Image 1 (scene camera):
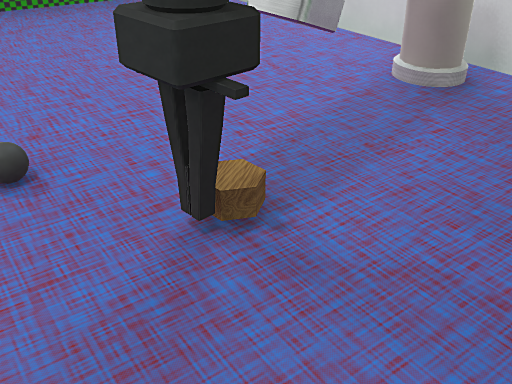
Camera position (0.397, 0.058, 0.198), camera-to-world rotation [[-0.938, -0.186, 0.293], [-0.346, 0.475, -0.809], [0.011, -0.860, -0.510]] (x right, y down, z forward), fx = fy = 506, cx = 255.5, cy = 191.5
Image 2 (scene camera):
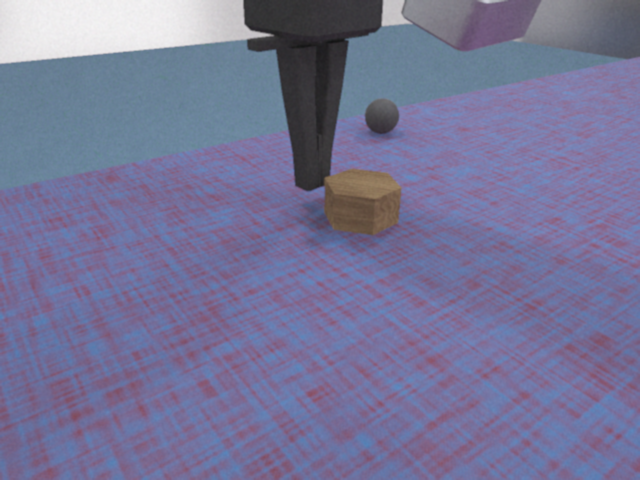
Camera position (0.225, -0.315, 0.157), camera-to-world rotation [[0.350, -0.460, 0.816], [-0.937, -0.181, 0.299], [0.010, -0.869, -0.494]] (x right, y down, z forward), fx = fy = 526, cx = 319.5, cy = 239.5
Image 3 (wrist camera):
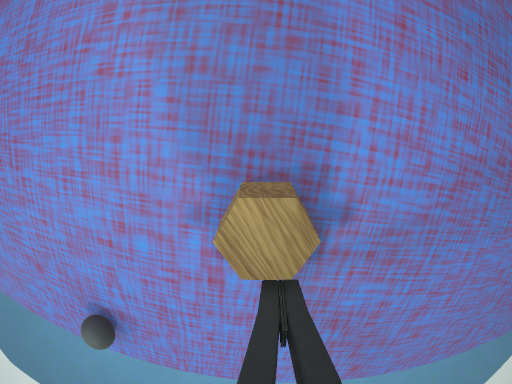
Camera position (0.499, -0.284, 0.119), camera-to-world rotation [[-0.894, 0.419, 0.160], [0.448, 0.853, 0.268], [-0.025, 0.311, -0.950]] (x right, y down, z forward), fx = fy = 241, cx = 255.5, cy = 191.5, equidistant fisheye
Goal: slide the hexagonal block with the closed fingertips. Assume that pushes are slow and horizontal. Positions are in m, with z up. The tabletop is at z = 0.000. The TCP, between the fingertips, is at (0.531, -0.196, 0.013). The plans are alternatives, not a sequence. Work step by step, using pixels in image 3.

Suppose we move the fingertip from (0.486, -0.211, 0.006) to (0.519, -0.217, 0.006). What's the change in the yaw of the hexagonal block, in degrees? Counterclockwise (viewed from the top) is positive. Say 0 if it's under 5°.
Center of mass: (266, 230)
Path: (341, 232) to (283, 248)
Looking along the push, its line passes 0.017 m left of the center of mass.
Pushing on the left turns it clockwise.
Answer: -23

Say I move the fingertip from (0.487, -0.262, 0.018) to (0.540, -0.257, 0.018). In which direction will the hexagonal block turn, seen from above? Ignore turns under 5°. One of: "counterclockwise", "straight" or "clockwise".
Center of mass: (266, 230)
Path: (309, 152) to (208, 211)
Looking along the push, its line passes 0.025 m right of the center of mass.
Pushing on the right turns it counterclockwise.
Answer: counterclockwise

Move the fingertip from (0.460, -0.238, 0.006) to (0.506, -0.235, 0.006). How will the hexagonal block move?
Center of mass: (266, 230)
Path: (369, 169) to (292, 212)
The line of the push goes through the center of mass.
That leaves almost no lever to turn it.
Answer: It slides along with almost no turn.

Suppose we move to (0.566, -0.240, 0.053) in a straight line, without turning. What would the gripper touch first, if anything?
Path of the gripper's tip: (279, 289) to (159, 303)
Height above the table: 0.013 m to 0.053 m
Nothing is in the way.
Answer: Nothing

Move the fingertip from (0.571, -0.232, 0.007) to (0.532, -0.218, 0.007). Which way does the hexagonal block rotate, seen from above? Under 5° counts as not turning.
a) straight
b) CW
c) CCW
Center of mass: (266, 230)
Path: (190, 260) to (261, 256)
Looking along the push, its line passes 0.019 m right of the center of mass.
Pushing on the right turns it counterclockwise.
Answer: c
